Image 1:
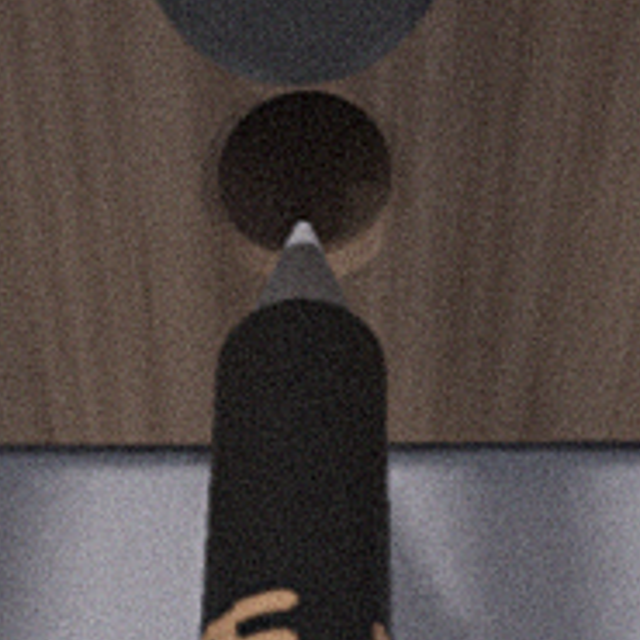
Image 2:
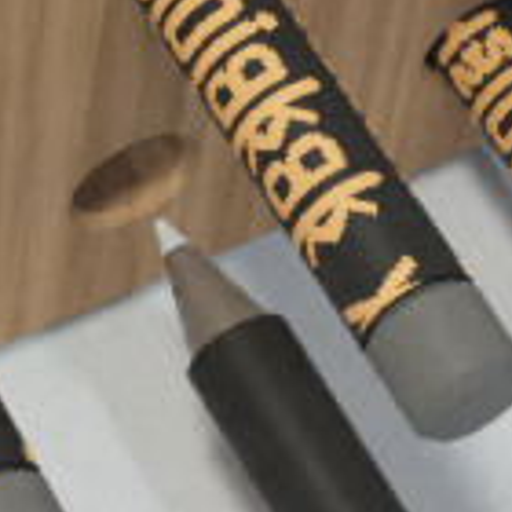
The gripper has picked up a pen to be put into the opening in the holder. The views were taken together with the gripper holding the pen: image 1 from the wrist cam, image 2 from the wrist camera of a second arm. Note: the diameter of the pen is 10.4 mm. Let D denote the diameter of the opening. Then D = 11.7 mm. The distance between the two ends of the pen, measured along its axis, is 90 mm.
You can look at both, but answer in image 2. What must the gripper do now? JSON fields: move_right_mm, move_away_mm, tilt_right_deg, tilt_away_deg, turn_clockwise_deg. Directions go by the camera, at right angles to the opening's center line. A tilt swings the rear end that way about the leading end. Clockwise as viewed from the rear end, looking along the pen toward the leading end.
{"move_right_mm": 0.0, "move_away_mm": 0.1, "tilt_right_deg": 0, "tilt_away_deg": 0, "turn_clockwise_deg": 0}
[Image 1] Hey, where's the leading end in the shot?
(303, 229)
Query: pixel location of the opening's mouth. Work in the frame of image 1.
(304, 187)
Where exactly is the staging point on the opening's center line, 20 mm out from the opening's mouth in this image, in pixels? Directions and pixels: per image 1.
(301, 380)
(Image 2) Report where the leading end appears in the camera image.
(158, 222)
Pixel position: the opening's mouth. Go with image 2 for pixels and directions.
(134, 181)
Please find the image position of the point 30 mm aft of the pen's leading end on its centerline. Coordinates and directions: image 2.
(323, 489)
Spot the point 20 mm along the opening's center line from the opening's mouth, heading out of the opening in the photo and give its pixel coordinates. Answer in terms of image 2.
(240, 354)
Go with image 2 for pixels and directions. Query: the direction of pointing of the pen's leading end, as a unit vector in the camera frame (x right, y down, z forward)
[-0.44, -0.70, 0.56]
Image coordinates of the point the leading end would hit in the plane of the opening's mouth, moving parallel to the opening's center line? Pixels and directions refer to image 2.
(133, 181)
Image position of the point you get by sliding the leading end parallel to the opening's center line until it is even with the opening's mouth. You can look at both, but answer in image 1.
(304, 186)
